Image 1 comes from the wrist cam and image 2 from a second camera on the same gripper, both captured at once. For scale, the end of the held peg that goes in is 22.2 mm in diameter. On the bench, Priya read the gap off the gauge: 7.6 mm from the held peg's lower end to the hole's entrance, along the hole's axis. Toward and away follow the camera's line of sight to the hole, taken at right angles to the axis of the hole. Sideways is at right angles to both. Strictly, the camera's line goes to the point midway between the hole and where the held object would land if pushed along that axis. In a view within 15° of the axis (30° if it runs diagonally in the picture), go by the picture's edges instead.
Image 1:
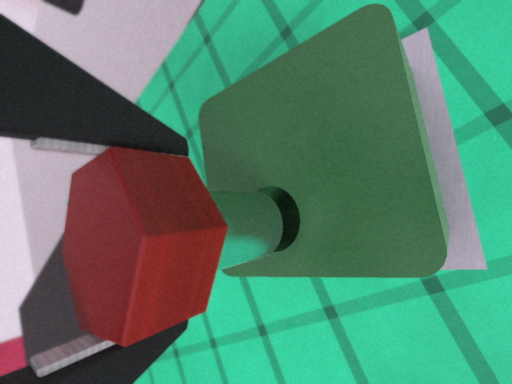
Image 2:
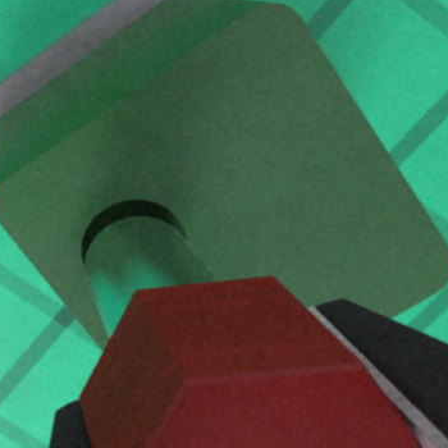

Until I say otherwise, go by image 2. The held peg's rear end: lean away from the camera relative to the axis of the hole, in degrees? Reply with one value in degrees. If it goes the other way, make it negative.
-1
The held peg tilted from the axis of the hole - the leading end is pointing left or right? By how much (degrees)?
Left, 1°
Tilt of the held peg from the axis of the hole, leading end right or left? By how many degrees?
Left, 1°
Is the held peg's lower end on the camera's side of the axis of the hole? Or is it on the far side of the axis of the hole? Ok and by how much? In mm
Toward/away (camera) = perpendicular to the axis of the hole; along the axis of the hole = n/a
Camera's side, 1.3 mm
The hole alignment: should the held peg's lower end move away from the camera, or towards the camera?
Away
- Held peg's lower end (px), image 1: (255, 224)
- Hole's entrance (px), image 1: (270, 218)
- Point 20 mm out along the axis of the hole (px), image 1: (232, 224)
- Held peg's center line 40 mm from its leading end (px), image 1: (139, 239)
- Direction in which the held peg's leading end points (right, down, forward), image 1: [0.63, 0.01, 0.78]
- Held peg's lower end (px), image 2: (137, 265)
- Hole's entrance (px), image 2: (133, 248)
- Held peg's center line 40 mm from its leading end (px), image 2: (238, 432)
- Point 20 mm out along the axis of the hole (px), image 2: (168, 307)
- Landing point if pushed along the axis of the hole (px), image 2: (126, 246)
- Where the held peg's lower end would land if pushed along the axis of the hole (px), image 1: (267, 222)
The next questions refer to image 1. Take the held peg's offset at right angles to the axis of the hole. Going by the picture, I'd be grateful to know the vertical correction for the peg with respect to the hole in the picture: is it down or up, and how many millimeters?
Up, 1.0 mm
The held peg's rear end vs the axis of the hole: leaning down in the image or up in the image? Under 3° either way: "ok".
ok
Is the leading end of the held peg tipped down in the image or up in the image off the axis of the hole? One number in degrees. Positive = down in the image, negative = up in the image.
1
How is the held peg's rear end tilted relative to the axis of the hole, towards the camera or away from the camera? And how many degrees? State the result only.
Away, 1°
